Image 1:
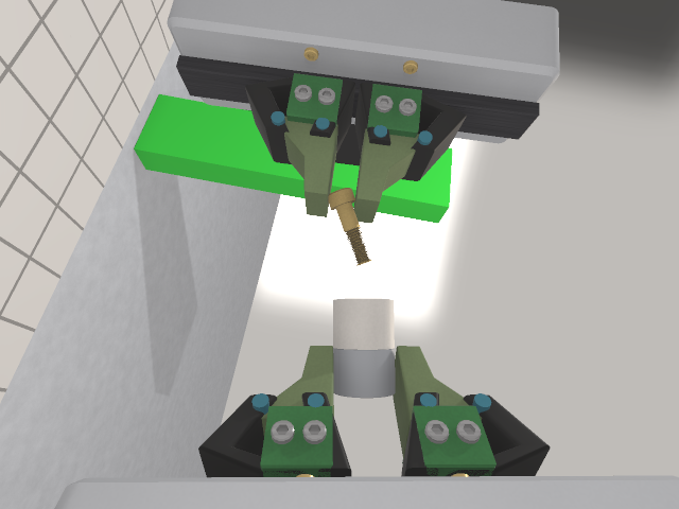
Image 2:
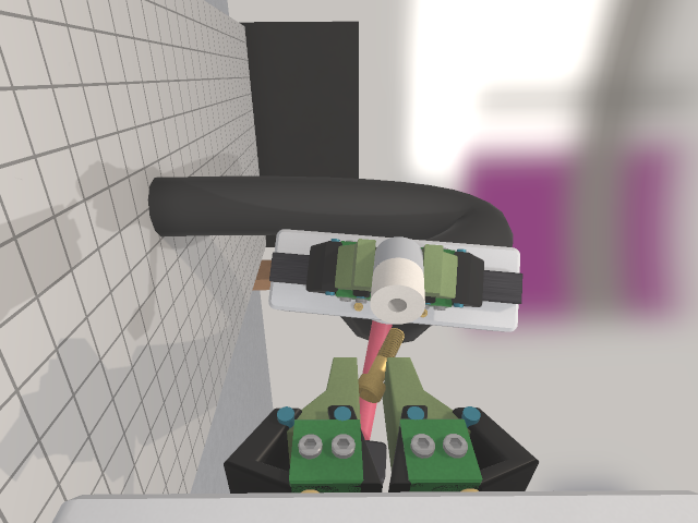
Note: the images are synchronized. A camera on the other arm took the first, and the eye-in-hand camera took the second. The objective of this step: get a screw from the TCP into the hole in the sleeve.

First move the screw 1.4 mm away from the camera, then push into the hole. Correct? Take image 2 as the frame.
No. That move goes the wrong way. Tilt the screw's rear end 20.4° right and 6.0° toward the camera, pivoting on its tip. Move the screw 1.4 mm toward the camera. Then slide it straight in.
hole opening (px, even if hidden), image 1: (363, 300)
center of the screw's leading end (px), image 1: (364, 263)
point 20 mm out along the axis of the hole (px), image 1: (362, 243)
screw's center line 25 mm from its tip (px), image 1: (340, 196)
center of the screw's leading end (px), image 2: (397, 333)
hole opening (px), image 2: (397, 305)
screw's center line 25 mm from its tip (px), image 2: (368, 391)
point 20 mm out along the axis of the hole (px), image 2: (396, 346)
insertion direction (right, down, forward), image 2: [0.12, -0.63, 0.77]
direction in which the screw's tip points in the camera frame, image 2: [0.45, -0.66, 0.61]
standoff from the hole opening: 12.7 mm
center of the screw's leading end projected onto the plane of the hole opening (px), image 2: (397, 307)
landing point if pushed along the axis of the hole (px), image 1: (364, 299)
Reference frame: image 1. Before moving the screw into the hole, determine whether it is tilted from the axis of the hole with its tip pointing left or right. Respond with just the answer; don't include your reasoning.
right
